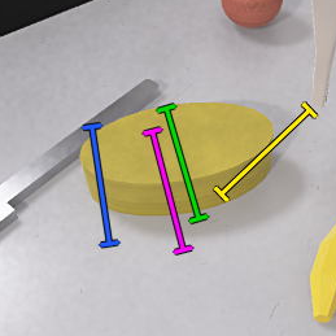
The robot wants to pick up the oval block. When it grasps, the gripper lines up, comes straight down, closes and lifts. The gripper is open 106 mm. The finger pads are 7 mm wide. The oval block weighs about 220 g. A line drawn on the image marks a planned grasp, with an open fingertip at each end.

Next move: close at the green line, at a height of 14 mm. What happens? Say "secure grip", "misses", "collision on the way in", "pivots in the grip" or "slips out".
secure grip
